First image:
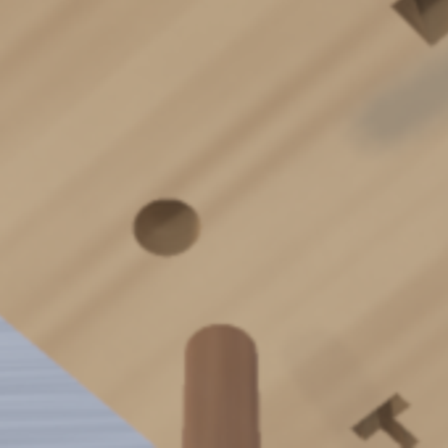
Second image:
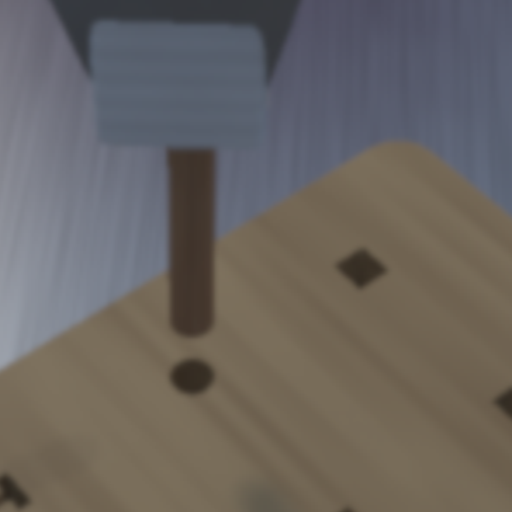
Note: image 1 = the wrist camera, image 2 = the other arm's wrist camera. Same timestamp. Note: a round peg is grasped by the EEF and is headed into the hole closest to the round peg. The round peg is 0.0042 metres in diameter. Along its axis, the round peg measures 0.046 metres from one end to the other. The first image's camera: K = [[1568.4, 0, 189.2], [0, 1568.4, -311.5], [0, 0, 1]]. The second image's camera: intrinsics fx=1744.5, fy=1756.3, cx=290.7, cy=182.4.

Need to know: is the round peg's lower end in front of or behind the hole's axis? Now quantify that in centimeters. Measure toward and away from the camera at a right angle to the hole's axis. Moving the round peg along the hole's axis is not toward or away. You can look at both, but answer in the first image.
0.01 cm in front
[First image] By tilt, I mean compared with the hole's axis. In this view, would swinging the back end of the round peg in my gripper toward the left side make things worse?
Yes
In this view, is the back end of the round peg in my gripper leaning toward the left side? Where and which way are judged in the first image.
Yes
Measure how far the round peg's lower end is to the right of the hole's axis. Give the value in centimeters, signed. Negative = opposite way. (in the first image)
0.28
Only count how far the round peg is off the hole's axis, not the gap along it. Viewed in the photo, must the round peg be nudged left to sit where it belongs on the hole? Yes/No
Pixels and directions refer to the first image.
Yes
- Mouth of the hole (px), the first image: [167, 227]
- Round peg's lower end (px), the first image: [221, 354]
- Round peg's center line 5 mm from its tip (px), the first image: [221, 418]
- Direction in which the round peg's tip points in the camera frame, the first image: [0.02, -0.30, 0.95]
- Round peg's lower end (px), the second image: [191, 320]
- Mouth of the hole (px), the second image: [192, 376]
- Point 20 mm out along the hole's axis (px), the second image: [191, 240]
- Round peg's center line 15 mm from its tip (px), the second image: [191, 203]
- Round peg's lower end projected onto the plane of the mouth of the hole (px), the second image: [192, 399]
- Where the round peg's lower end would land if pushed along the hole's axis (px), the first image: [210, 223]
